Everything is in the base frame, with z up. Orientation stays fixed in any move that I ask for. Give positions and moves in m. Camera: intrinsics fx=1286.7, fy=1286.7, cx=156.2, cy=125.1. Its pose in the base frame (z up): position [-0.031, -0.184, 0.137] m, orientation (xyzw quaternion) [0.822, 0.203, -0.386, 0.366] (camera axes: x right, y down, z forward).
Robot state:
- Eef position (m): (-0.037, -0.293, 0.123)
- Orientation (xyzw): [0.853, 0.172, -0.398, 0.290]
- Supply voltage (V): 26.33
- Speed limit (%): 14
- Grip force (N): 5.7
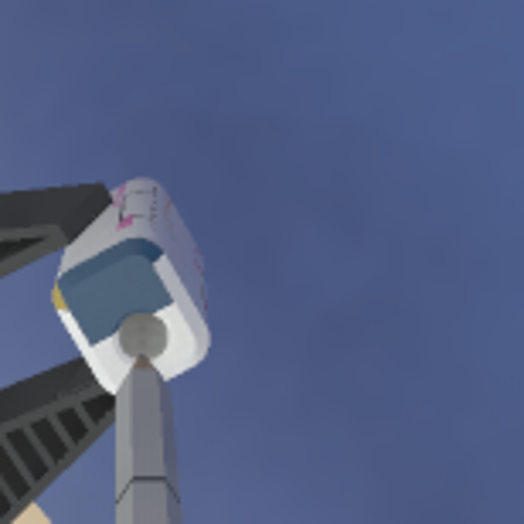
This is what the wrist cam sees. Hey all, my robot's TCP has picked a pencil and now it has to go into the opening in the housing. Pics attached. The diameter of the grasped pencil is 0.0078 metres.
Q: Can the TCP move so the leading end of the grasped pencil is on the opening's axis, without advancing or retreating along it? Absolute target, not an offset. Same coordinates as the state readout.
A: (-0.036, -0.294, 0.124)
